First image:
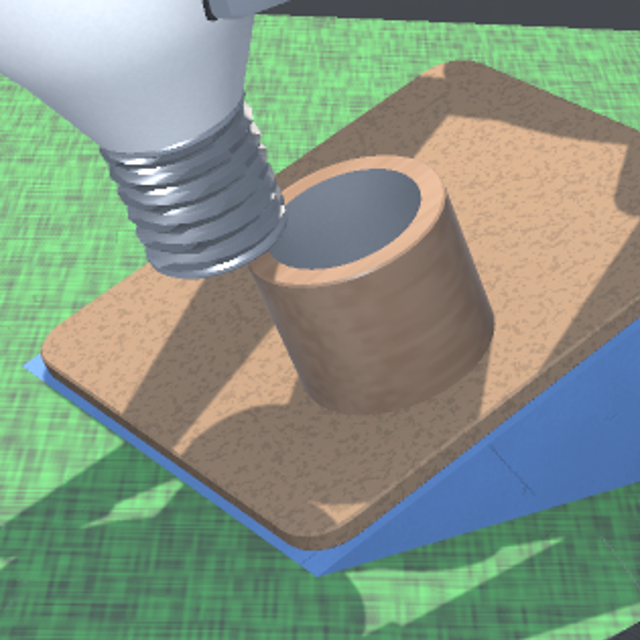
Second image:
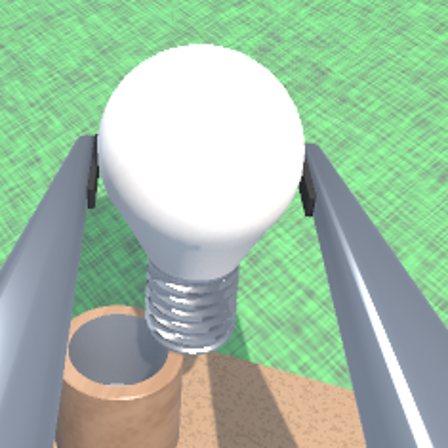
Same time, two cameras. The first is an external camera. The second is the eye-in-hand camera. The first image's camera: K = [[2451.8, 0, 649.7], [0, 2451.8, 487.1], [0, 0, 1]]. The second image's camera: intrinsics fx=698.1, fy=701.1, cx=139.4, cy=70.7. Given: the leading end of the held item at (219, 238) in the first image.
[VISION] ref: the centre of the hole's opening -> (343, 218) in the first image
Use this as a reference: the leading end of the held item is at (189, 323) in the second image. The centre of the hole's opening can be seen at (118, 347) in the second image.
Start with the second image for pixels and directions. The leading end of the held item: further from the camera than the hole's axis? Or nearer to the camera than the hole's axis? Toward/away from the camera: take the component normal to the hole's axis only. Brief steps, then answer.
The second image: leading end at (189, 323), hole at (118, 347)
The first image: leading end at (219, 238), hole at (343, 218)
Let g be the gap along the axis, d the offset away from the second image's camera, and s the offset to the right in the second image
s ≈ 19.6 mm
In the second image it looks 6.6 mm out along the axis: 0.75 g + 0.66 d - 0.04 s = 6.6
In the first image it looks 4.8 mm out along the axis: 0.85 g - 0.35 d + 0.39 s = 4.8
Solving: g = 0.9 mm, d = 10.2 mm
Answer: Further
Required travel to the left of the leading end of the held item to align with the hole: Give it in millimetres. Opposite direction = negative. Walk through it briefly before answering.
Leading end at (189, 323), hole at (118, 347)
Gap along the axis ≈ 0.8 mm
Pushed straight in, it lands at (189, 325)
Its miss has a component of 70.0 px to the right
Scale that way ≈ 3.56 px/mm
Offset = 70.0 / 3.56 = 19.7 mm
Answer: 19.7
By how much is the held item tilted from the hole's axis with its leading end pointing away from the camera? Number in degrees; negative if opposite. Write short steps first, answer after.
If it were straight, the held item would be seen about 50° from end-on
It's seen about 47° from end-on
Its back end leans 50 - 47 = 3° nearer to the camera, so its leading end points further from the camera
Answer: 3
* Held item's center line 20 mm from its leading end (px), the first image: (179, 139)
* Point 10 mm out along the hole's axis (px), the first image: (323, 170)
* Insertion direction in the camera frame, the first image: [0.25, 0.72, 0.65]
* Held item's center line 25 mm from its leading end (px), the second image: (193, 251)
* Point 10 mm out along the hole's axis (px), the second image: (119, 317)
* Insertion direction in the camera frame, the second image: [-0.02, 0.94, 0.34]
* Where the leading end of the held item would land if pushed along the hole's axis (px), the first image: (221, 241)
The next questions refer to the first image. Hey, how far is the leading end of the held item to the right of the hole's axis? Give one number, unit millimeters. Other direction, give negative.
-20.6
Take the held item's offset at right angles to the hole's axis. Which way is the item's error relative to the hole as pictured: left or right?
Left
